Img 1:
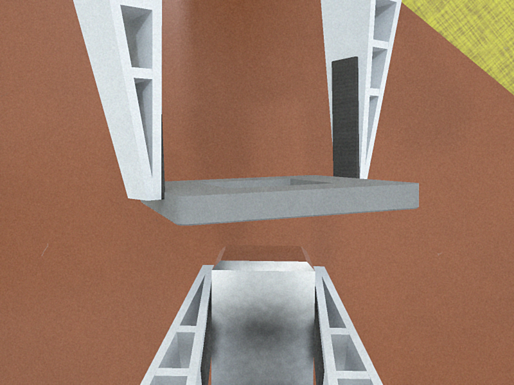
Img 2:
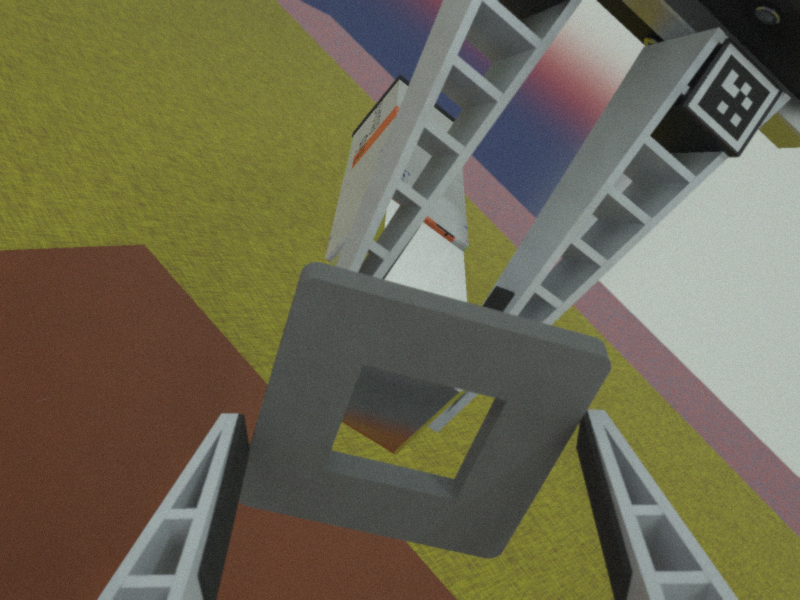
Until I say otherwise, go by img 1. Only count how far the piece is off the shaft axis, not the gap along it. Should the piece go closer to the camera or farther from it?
Farther
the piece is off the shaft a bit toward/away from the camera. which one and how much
toward, 8.4 mm
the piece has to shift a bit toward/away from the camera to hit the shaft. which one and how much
away, 8.4 mm
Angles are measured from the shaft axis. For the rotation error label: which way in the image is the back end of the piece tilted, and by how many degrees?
Left, 2°
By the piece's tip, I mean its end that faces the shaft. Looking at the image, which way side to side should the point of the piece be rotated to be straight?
Left
